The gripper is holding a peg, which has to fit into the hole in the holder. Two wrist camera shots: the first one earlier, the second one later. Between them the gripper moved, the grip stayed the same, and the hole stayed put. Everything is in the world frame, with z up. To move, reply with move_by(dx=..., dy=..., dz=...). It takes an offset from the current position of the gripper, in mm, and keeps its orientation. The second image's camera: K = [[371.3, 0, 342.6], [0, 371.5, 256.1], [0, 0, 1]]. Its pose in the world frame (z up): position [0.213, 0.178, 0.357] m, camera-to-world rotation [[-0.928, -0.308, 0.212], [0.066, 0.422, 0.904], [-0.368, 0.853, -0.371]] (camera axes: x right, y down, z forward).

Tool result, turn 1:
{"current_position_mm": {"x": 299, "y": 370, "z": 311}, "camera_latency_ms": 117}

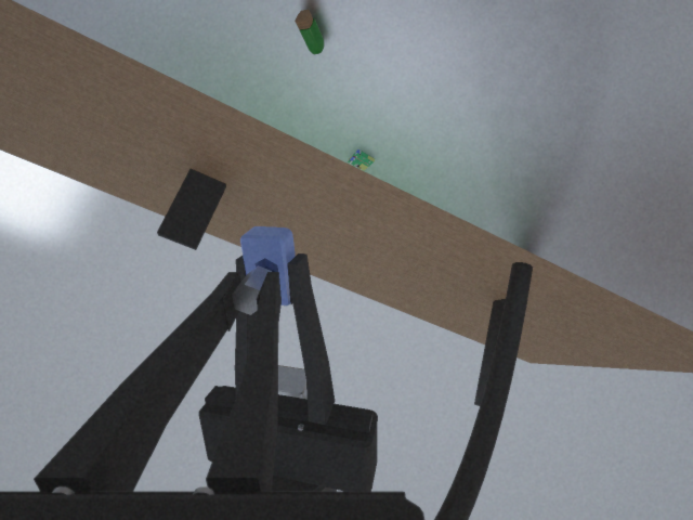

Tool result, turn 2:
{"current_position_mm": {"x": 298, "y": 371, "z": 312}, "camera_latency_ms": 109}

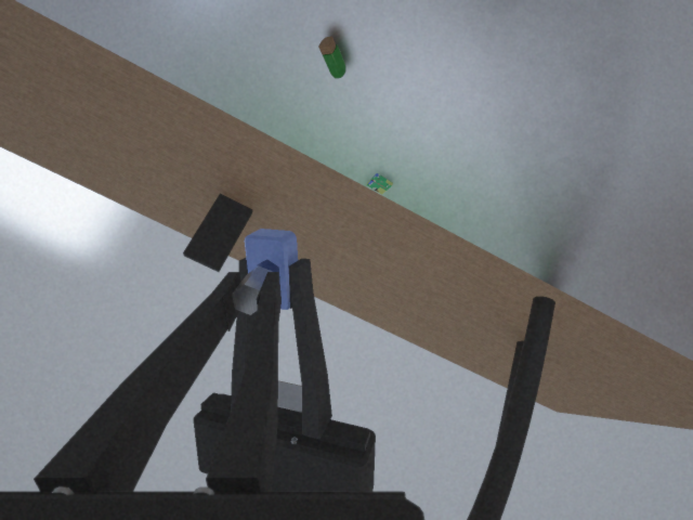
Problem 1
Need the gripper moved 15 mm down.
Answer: move_by(dx=0, dy=0, dz=-15)

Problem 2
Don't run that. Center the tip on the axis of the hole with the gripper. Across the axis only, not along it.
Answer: move_by(dx=1, dy=1, dz=1)
